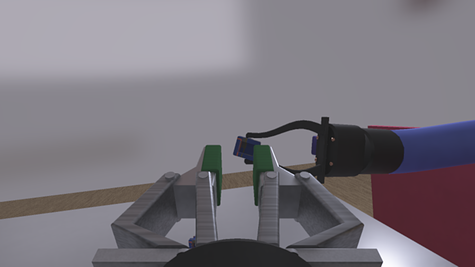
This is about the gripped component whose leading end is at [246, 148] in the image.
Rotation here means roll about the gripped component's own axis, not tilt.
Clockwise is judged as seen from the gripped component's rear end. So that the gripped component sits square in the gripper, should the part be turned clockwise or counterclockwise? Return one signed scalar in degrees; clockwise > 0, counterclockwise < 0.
12

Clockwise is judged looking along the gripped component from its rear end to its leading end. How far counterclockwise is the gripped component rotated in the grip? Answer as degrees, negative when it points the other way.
12
